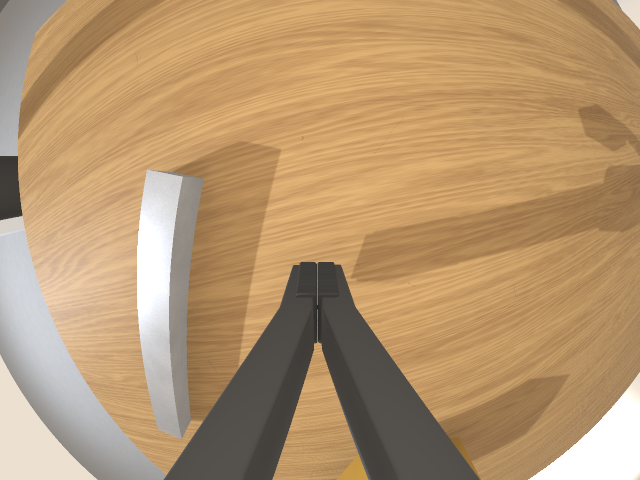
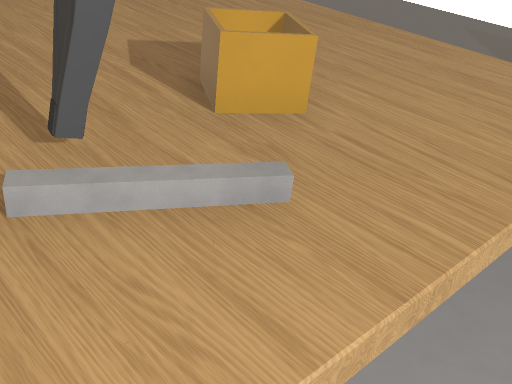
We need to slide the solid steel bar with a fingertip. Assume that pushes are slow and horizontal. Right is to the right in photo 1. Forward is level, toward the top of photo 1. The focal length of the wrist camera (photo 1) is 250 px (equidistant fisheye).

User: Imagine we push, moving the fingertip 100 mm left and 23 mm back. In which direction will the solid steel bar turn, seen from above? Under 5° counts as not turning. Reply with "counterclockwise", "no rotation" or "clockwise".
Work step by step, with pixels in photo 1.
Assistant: The push goes from [317, 285] to [138, 316].
In photo 1, it goes mostly left.
The center of mass is at [164, 338]. Projected to the push's height, it's at [159, 342].
The push's line passes above the center of mass.
Pushing left, above the center of mass, turns it counterclockwise.
Answer: counterclockwise
